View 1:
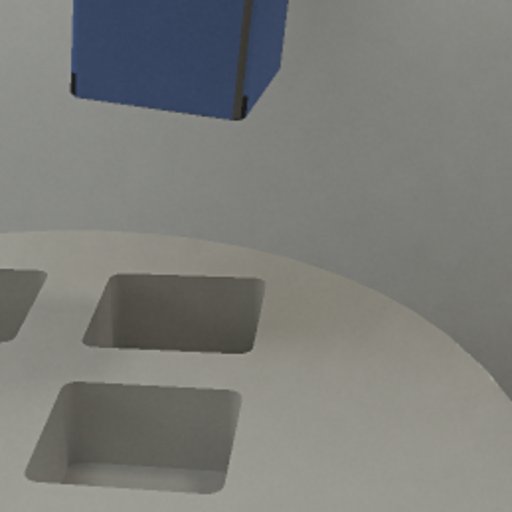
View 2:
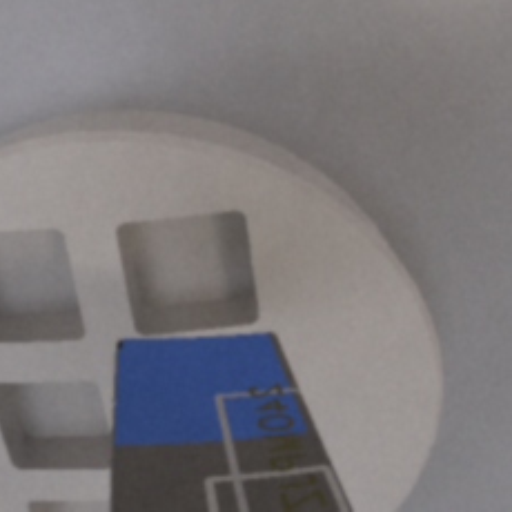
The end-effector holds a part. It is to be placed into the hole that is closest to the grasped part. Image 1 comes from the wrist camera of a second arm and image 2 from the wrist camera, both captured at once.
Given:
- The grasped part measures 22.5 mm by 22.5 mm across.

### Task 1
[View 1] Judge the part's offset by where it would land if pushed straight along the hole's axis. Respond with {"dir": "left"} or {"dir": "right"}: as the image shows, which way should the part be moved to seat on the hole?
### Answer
{"dir": "left"}

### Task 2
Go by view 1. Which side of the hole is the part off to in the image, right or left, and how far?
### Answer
Right, 1 mm

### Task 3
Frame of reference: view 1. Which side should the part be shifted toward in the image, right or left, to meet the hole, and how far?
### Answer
Left, 1 mm

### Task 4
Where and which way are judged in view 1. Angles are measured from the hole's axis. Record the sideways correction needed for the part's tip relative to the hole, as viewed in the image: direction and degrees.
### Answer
Right, 5°

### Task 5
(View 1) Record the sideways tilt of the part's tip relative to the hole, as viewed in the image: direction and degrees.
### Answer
Left, 5°

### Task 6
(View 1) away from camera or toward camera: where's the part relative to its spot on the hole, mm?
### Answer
toward camera, 5 mm
